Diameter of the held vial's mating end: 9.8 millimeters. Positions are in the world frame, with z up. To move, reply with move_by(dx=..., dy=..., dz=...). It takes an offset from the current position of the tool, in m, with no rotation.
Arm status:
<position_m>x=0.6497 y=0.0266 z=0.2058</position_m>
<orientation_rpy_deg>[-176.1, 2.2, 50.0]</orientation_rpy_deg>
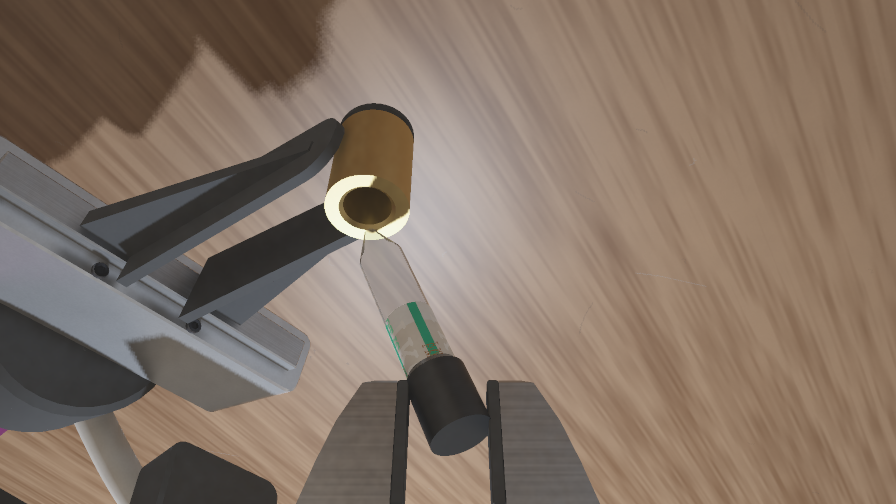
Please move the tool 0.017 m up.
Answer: move_by(dx=0.0000, dy=0.0000, dz=0.0170)
